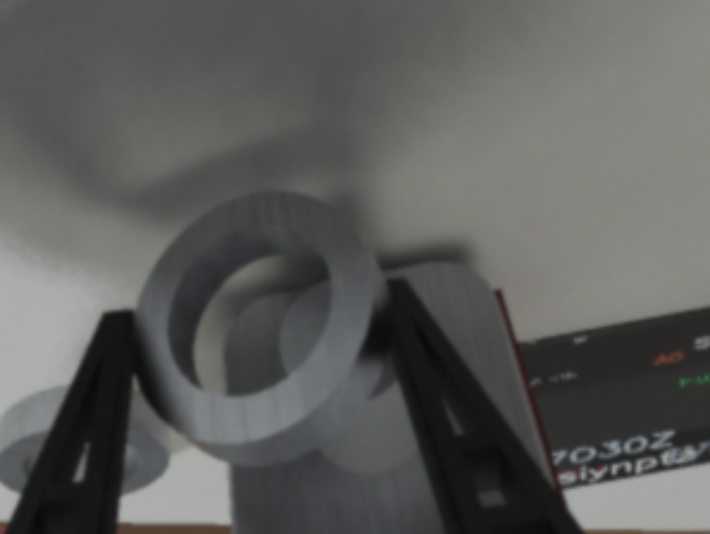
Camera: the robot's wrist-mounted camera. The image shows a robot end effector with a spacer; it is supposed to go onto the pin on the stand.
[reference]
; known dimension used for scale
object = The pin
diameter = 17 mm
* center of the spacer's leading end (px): [272, 333]
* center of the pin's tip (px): [346, 337]
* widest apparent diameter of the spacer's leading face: 262 px
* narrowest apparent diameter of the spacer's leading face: 216 px
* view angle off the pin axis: 29°
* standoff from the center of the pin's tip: 5 mm
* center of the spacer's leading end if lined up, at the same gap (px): [339, 316]
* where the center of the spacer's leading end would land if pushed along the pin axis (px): [280, 353]
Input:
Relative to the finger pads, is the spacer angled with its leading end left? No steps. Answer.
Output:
no
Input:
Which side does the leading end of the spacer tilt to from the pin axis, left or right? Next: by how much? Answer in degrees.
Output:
right, 12°
